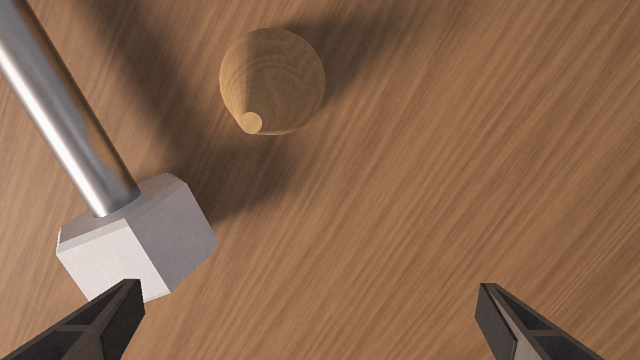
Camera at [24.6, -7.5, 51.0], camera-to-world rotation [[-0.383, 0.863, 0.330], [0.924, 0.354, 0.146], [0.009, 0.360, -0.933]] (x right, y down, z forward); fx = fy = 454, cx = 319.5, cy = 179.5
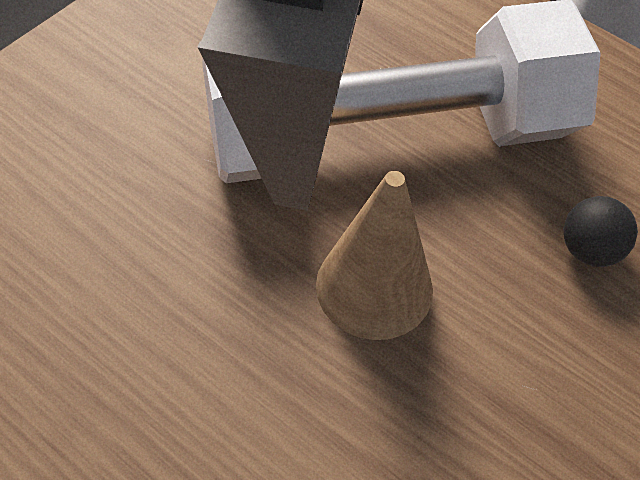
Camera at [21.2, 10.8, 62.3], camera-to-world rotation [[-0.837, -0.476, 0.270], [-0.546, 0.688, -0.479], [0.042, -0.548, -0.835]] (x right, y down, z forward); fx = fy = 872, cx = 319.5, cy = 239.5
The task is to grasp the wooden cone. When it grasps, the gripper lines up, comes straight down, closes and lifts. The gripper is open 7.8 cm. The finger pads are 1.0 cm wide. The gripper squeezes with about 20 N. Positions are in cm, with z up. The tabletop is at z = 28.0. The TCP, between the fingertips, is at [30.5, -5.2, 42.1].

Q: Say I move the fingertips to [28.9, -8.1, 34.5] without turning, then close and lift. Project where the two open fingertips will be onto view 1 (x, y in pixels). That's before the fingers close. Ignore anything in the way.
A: [150, 111] and [362, 115]

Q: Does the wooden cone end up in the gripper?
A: Yes
